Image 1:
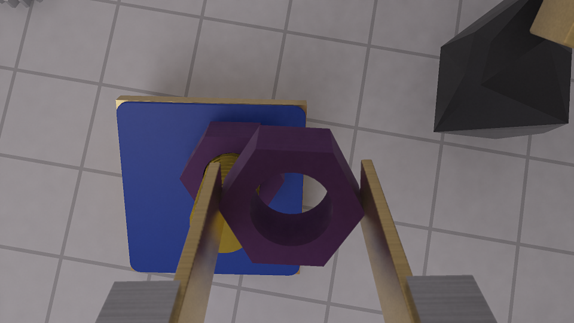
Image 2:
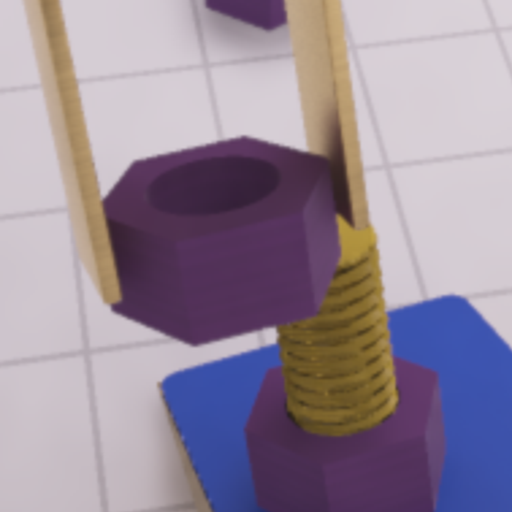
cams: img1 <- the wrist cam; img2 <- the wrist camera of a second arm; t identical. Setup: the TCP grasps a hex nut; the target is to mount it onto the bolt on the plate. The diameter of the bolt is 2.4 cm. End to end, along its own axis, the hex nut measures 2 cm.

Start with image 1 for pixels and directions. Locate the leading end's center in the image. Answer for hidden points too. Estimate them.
(291, 181)
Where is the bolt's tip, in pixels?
(221, 226)
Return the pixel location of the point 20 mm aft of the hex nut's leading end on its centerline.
(291, 209)
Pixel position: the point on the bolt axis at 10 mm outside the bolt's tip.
(218, 240)
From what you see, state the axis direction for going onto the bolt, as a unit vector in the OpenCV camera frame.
[0.00, -0.38, 0.93]
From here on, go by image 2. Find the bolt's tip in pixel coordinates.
(318, 235)
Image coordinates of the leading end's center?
(228, 284)
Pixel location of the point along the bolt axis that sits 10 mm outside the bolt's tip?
(312, 191)
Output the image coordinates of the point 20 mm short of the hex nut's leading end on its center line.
(213, 186)
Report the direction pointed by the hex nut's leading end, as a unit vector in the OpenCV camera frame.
[0.14, 0.93, 0.35]
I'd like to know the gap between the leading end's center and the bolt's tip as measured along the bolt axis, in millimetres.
6.9 mm
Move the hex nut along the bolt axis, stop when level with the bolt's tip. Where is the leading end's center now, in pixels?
(234, 316)
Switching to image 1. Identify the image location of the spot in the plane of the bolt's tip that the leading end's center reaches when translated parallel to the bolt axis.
(291, 172)
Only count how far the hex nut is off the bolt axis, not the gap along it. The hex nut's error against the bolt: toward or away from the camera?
Toward
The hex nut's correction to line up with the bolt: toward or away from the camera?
Away
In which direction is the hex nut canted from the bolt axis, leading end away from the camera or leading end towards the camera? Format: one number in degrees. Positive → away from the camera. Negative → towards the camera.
-1
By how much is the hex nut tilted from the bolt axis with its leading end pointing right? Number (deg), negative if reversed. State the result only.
1
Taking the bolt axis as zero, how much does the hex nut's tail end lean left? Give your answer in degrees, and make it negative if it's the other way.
1
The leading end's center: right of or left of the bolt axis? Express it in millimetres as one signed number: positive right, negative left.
22.1
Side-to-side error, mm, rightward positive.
22.1 mm
